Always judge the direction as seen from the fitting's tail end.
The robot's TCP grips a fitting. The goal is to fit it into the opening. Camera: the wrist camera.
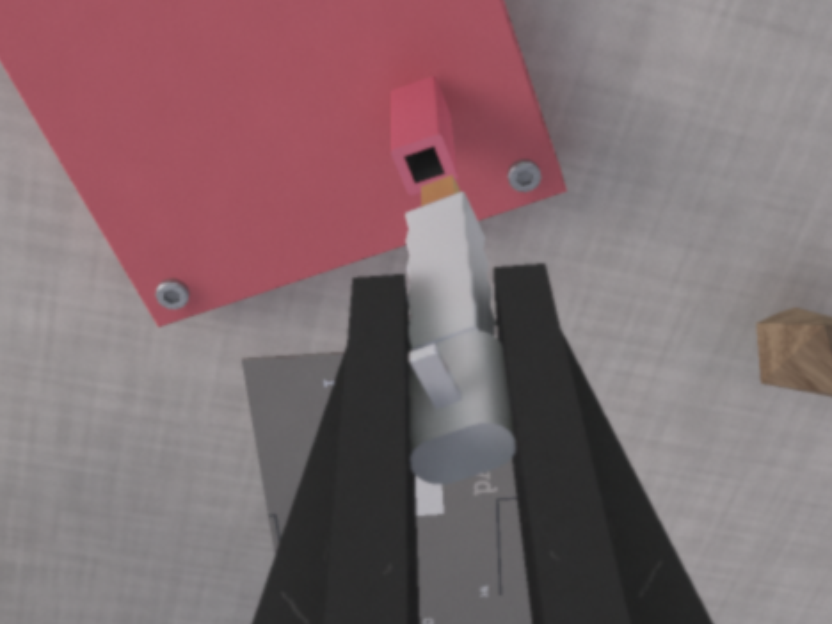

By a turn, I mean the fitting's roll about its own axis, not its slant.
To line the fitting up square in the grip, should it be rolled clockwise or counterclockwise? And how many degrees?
Clockwise, 19°
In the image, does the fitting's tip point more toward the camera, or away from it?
Away
